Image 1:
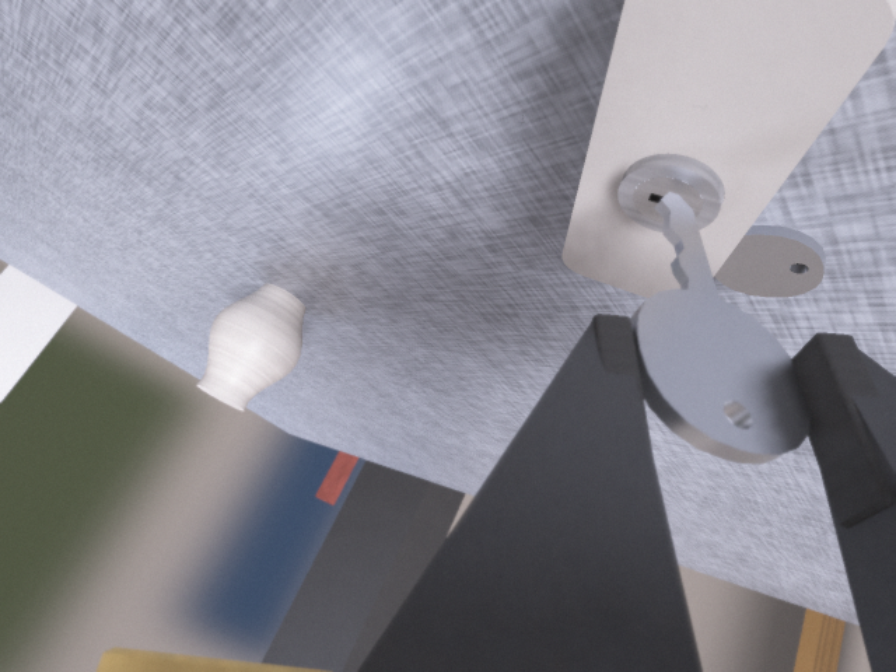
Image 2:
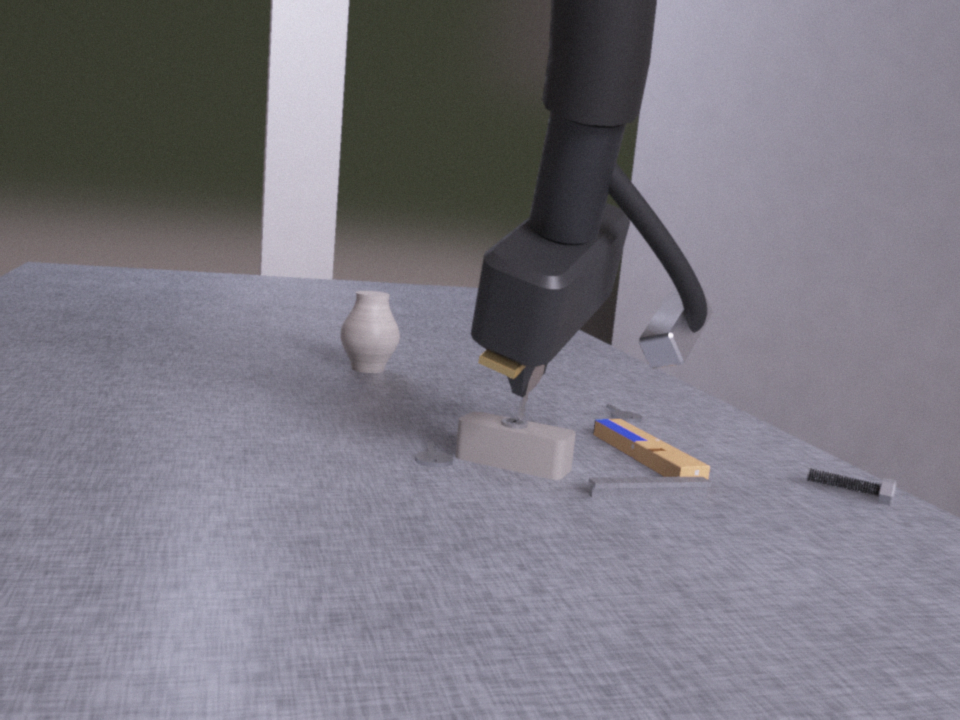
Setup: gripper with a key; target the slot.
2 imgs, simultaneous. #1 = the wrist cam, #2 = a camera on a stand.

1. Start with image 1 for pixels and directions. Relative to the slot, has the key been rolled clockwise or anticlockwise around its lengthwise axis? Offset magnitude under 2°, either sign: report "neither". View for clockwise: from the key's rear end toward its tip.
clockwise
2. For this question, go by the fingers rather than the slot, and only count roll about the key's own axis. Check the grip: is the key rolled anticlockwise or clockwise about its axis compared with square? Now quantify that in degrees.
clockwise, 15°
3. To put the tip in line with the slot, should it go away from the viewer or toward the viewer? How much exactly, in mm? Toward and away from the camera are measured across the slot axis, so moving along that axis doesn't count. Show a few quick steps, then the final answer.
Image 1: tip at [670, 197], slot at [666, 201]
Image 2: tip at [519, 419], slot at [514, 421]
Let g be the gap along the axis, d the offset away from image 1's camera, and s the offset to the right in image 1
s ≈ 0.3 mm
In image 1 it looks -0.8 mm out along the axis: 0.75 g + 0.66 d = -0.8
In image 2 it looks 3.4 mm across the axis (right is positive): -0.96 d - 0.28 s = 3.4
Solving: g = 2.1 mm, d = -3.6 mm
So: away, 3.6 mm
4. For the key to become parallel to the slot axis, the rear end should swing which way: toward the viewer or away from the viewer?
away
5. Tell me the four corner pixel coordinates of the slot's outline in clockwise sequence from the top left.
[651, 192], [686, 203], [682, 210], [647, 200]
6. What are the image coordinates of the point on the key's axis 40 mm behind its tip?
[722, 392]
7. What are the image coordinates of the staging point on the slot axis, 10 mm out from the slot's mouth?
[650, 244]
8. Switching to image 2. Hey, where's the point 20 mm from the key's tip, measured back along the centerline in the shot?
[525, 396]
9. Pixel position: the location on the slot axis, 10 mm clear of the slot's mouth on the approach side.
[516, 407]
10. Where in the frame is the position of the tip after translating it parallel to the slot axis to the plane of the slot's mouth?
[519, 422]
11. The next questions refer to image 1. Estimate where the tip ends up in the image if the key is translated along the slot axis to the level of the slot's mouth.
[673, 188]
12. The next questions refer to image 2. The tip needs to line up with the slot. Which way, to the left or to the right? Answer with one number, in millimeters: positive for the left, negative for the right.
+3.4
